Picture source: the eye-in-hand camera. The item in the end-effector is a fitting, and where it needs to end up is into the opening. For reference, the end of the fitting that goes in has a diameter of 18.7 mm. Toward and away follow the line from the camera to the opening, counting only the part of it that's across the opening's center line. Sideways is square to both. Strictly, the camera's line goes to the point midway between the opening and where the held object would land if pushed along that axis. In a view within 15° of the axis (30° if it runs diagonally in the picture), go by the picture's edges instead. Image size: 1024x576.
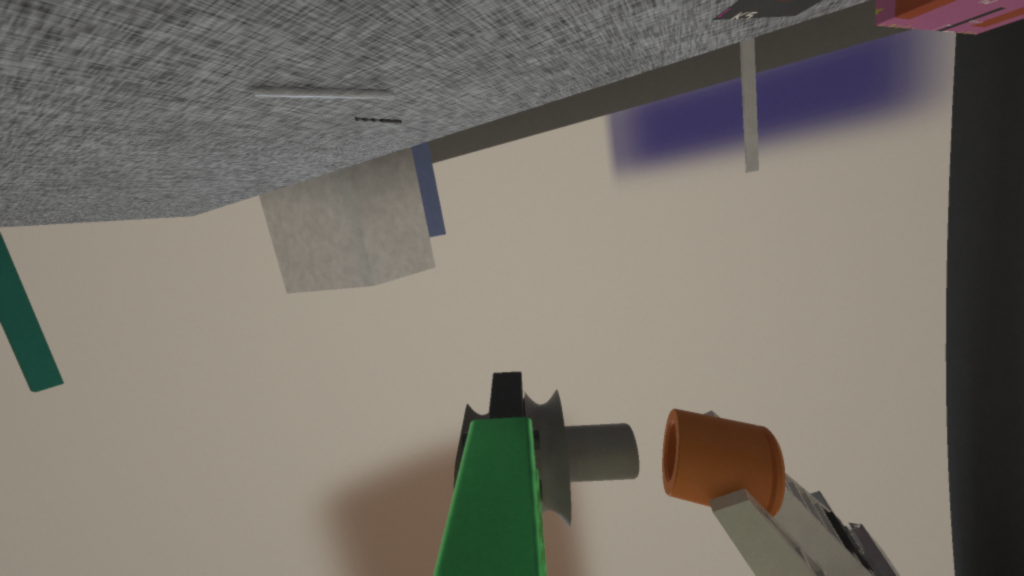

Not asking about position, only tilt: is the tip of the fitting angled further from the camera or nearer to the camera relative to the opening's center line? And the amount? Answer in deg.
Further, 9.4 degrees
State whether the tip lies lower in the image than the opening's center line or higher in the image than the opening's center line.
Lower
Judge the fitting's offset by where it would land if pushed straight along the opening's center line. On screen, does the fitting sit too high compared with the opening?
No
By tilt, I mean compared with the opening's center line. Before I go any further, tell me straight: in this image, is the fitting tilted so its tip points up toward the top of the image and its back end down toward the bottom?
Yes
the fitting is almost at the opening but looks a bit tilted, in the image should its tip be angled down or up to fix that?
its tip should be angled down.
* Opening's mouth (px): (669, 450)
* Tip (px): (631, 450)
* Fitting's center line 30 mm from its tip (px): (548, 454)
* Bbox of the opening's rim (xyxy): [664, 422, 675, 479]
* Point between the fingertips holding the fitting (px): (512, 437)
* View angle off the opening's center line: 79.7 degrees
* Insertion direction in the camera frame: [0.96, 0.13, -0.26]
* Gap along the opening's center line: 12.8 mm
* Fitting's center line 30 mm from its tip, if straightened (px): (550, 431)
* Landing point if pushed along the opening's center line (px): (668, 459)
